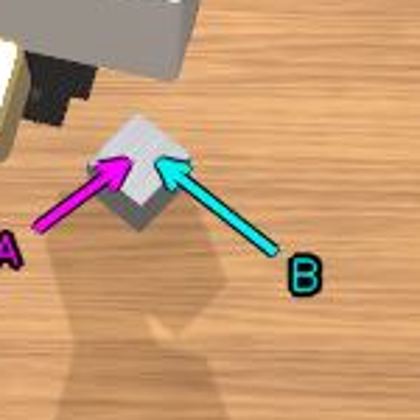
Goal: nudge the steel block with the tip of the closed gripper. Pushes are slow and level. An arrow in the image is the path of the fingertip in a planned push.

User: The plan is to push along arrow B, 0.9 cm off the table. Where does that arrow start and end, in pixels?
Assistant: From [273, 250] to [161, 163]

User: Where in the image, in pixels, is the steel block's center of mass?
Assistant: [138, 173]

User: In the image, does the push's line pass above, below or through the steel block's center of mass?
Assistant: Above it

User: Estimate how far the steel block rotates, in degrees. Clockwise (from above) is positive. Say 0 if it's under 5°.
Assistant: -32
